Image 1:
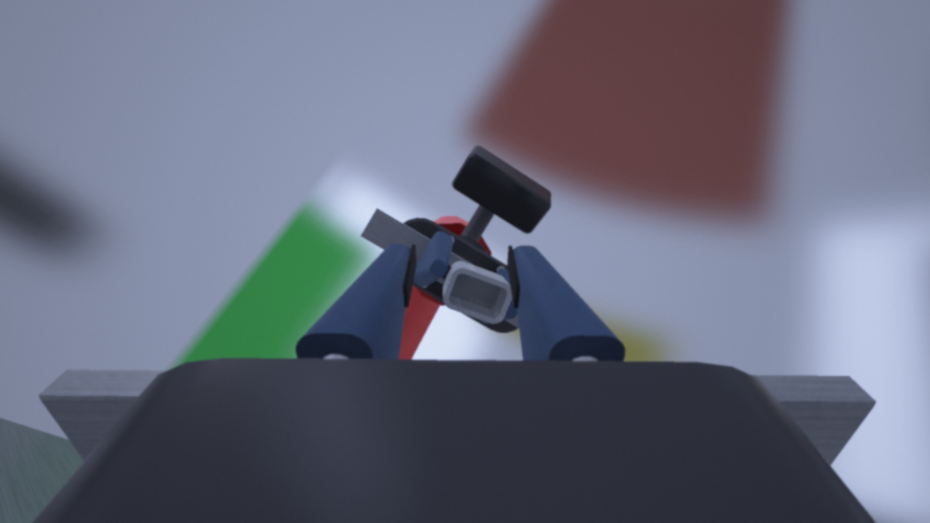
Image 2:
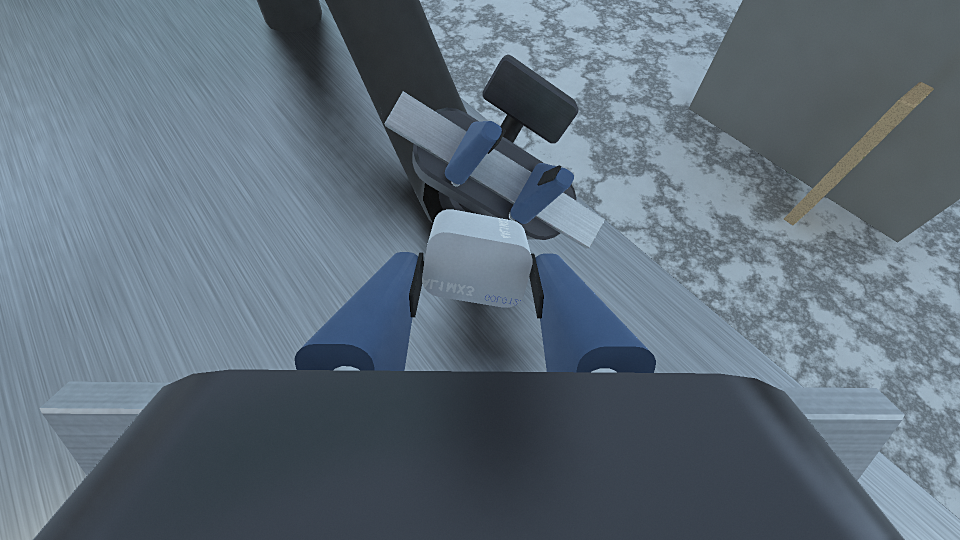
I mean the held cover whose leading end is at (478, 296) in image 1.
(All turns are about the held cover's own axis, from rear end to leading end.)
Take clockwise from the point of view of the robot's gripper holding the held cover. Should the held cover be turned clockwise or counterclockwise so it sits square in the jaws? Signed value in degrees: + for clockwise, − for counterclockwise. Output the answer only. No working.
-10.3
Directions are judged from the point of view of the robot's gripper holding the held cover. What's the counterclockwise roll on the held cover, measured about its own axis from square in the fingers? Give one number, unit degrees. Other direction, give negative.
-10.3
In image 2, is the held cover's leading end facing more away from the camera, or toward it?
away
